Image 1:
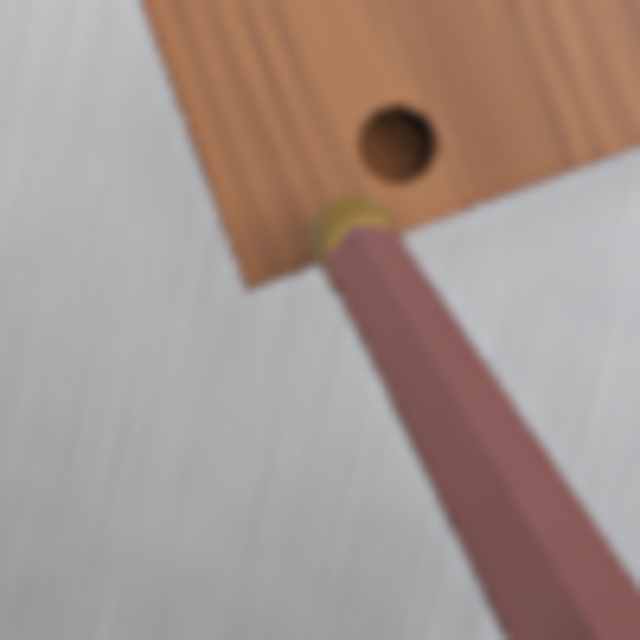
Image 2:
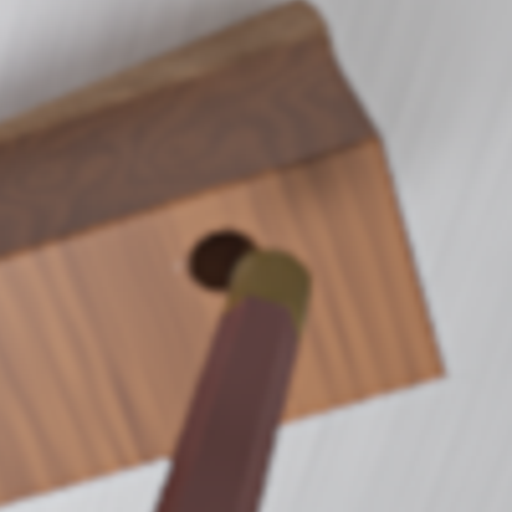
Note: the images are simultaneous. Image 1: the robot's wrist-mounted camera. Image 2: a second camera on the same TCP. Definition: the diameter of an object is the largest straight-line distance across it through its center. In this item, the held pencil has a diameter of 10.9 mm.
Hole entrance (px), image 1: [397, 144]
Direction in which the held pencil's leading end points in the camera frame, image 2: [0.31, -0.39, 0.87]
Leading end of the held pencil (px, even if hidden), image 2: [274, 280]
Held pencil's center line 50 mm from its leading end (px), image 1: [421, 356]
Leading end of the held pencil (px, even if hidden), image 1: [350, 233]
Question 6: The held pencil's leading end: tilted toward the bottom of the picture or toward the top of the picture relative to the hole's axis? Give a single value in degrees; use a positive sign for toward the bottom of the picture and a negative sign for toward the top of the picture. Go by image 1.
-1
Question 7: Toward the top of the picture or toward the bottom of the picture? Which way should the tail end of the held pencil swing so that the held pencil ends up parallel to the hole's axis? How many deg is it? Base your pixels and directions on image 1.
Up, 1°
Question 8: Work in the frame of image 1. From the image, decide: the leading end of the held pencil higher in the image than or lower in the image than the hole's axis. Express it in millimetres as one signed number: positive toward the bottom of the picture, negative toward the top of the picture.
8
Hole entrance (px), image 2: [224, 261]
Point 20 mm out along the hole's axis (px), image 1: [376, 174]
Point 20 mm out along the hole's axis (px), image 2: [245, 332]
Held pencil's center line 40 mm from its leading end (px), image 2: [227, 442]
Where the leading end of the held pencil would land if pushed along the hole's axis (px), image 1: [372, 200]
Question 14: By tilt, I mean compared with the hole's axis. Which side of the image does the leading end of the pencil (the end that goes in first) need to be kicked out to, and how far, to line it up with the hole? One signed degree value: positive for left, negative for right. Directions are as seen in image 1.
-18°
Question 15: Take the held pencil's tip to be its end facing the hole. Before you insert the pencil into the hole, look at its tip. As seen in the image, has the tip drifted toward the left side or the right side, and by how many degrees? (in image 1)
The left side, 18 degrees
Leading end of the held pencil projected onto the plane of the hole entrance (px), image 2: [251, 216]
